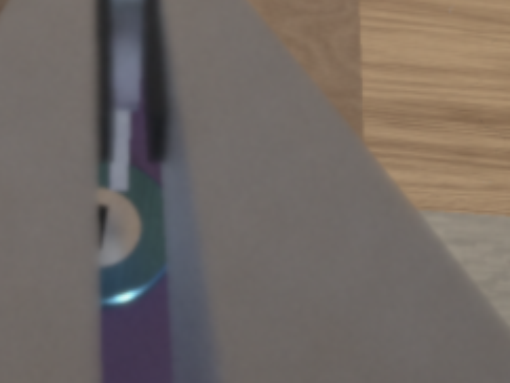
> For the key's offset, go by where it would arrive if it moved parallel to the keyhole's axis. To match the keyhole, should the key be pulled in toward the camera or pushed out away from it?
Pulled in

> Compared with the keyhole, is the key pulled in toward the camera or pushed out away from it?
Pushed out

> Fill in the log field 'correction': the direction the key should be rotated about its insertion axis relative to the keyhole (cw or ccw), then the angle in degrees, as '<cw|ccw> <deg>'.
cw 9

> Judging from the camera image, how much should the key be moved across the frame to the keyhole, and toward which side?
2.8 mm toward the left

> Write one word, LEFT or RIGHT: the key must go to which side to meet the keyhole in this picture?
LEFT

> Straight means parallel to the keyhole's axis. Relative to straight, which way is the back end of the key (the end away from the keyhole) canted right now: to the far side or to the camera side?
Far side
